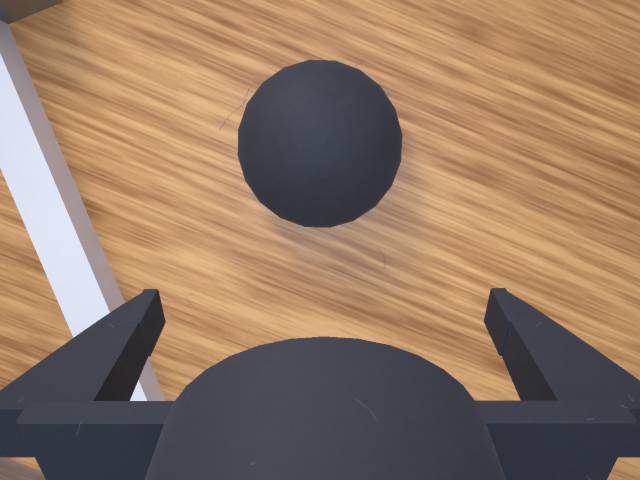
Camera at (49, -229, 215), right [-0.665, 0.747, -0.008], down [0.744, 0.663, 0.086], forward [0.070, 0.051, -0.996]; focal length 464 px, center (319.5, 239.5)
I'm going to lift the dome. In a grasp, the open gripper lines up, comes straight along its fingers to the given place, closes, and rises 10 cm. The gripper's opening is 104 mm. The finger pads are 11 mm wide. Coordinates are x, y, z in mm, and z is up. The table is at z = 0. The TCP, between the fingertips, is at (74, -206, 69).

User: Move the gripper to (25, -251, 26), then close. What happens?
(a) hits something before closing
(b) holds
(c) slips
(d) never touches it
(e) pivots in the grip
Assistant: c
